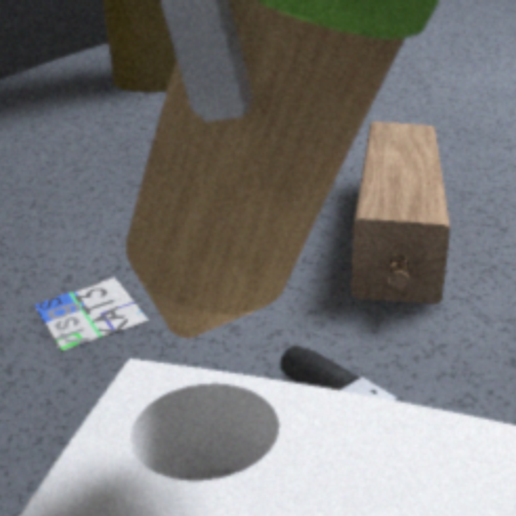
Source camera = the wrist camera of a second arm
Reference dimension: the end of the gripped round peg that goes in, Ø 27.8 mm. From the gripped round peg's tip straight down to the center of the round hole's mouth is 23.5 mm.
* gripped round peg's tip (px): [184, 325]
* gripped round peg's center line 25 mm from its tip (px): [221, 218]
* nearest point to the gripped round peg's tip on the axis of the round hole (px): [193, 330]
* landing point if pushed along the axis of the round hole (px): [196, 423]

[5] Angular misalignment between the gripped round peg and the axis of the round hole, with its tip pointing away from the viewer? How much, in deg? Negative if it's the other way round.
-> 13

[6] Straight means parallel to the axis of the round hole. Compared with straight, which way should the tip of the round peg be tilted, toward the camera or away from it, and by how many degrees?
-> Toward the camera, 13°

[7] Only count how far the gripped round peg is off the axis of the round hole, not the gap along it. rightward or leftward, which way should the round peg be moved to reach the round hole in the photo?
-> rightward

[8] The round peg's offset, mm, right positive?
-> -1.4 mm

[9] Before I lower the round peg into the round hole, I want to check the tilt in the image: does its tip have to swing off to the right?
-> Yes

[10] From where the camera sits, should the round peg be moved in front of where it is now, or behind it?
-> in front

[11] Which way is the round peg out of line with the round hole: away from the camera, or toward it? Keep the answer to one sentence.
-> It is out of line away from the camera.
